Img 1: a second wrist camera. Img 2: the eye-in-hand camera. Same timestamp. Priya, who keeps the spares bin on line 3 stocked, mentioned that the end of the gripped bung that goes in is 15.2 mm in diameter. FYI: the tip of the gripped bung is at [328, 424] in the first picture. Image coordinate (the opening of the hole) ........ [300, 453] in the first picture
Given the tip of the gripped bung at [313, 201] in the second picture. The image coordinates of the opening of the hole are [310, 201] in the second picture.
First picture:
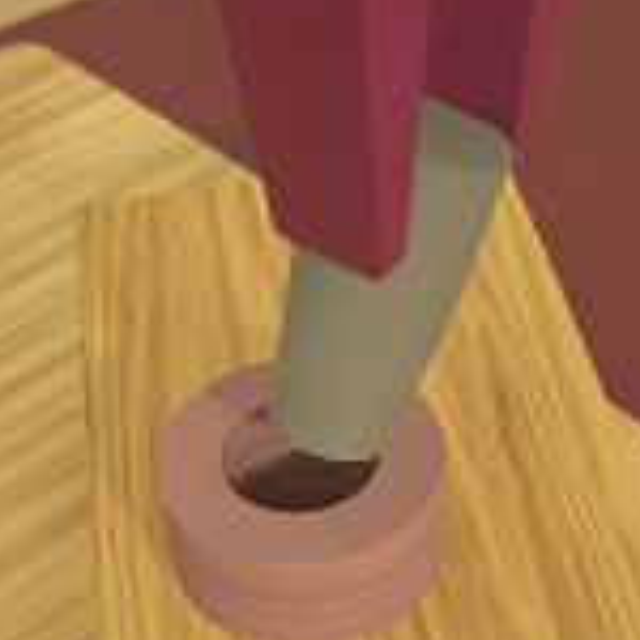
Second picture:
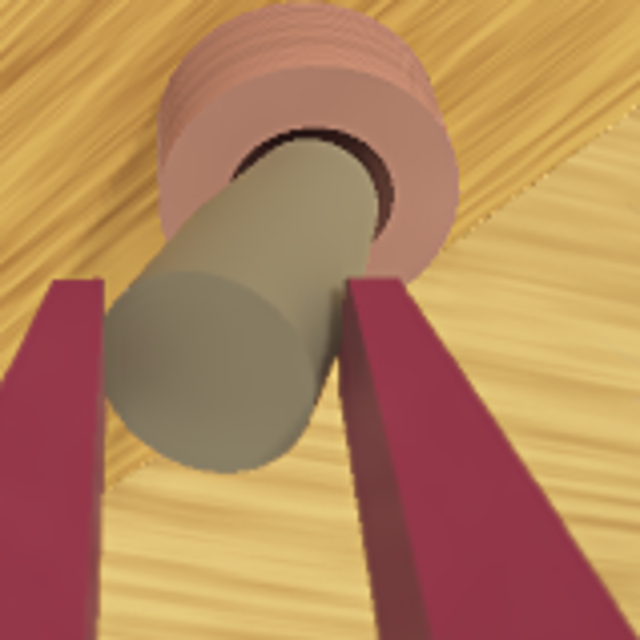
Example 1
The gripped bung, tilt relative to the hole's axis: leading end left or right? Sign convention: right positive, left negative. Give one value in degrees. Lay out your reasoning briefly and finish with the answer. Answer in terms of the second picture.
Leading end at [313, 201]
30 mm back along its center line: [205, 372]
If it were straight, that would be at [352, 436]
The difference has a component of 133.8 px left
At about 14.22 px/mm, that's 133.8 / 14.22 = 9.4 mm
Its rear end leans asin(9.4 / 30) = 18° that way, so its leading end points right
Final answer: 18
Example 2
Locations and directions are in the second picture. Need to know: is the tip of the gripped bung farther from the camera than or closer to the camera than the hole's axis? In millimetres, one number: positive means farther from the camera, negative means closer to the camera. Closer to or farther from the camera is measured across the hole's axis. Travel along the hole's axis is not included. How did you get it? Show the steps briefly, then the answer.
The second picture: leading end at [313, 201], hole at [310, 201]
The first picture: leading end at [328, 424], hole at [300, 453]
Let g be the gap along the axis, d the offset away from the second picture's camera, and s the offset to the right in the second picture
s ≈ 0.2 mm
In the second picture it looks 0.1 mm out along the axis: 0.56 g + 0.83 d = 0.1
In the first picture it looks 2.9 mm across the axis (right is positive): -0.88 d - 0.47 s = 2.9
Solving: g = 5.2 mm, d = -3.4 mm
Final answer: -3.4
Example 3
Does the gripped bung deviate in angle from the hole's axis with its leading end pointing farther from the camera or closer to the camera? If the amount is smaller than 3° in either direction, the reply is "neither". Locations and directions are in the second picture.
farther
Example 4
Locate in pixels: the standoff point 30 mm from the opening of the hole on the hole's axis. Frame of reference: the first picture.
[275, 200]
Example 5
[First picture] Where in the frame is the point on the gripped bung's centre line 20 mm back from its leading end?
[388, 235]
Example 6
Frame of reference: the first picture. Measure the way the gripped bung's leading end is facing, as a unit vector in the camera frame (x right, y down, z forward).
[-0.24, 0.82, 0.53]
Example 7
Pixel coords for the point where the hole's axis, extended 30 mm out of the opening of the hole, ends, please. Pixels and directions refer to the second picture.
[346, 421]
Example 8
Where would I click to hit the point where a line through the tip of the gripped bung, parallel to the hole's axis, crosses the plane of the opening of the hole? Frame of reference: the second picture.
[307, 169]
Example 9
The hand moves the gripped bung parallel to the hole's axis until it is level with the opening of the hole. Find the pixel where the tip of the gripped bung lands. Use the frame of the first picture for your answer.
[331, 463]
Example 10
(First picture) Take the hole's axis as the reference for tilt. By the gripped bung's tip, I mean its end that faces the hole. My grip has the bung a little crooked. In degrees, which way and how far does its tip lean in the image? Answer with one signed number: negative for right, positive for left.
19°
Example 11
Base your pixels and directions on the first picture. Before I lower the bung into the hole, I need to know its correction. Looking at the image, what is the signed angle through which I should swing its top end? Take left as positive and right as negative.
19°
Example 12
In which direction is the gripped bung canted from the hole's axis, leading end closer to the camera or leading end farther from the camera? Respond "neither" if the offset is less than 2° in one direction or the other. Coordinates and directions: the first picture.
closer
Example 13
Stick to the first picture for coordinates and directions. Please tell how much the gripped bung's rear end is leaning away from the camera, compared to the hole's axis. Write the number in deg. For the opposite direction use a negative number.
11
